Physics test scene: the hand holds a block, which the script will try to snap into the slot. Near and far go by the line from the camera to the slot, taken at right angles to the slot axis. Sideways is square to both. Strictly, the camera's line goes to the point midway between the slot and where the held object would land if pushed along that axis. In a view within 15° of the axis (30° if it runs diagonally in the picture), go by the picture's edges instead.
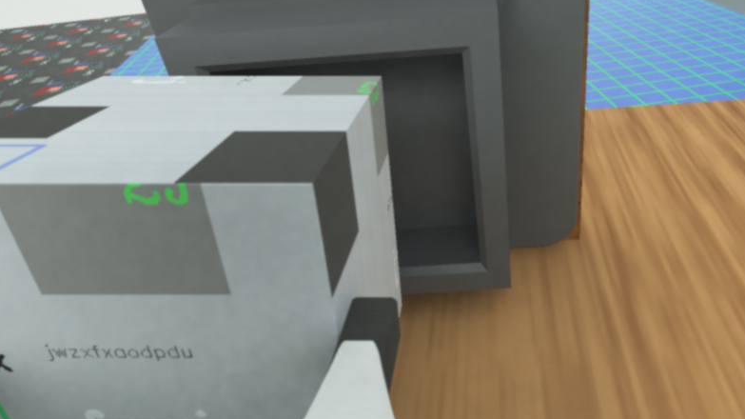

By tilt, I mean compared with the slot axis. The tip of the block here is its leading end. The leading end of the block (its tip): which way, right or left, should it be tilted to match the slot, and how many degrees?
Left, 3°
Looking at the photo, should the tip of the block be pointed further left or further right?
It should be pointed further left.
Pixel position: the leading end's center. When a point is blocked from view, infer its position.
[269, 203]
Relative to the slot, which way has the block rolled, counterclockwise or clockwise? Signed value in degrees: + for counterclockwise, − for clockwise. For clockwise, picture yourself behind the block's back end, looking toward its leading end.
-4
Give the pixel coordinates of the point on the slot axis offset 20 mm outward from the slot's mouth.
[344, 221]
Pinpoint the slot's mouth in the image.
[358, 181]
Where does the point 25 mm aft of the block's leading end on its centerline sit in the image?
[231, 254]
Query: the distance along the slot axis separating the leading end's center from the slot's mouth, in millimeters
14.5 mm
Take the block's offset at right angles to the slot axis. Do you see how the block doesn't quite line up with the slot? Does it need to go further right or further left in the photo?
It needs to go further right.
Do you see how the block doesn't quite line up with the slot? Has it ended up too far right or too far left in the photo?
It's ended up too far left.
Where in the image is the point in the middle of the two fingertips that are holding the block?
[177, 317]
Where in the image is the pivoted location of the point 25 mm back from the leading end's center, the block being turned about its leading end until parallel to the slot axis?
[234, 263]
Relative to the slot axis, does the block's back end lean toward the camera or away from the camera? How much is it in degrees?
Toward, 4°
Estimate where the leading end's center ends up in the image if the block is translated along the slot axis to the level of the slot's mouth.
[285, 175]
